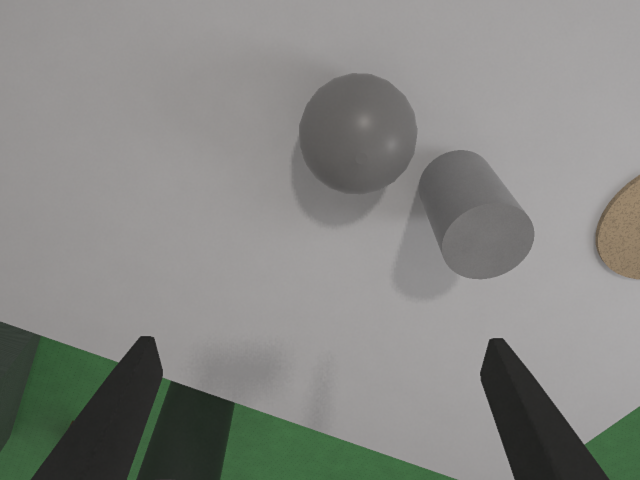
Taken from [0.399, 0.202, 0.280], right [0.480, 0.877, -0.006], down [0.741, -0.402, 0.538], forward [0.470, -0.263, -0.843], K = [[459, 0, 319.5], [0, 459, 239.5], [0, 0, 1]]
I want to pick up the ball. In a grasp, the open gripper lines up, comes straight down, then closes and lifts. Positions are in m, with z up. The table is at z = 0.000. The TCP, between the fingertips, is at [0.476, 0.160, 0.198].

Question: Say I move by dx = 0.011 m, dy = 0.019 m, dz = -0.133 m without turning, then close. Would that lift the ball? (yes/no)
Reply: no
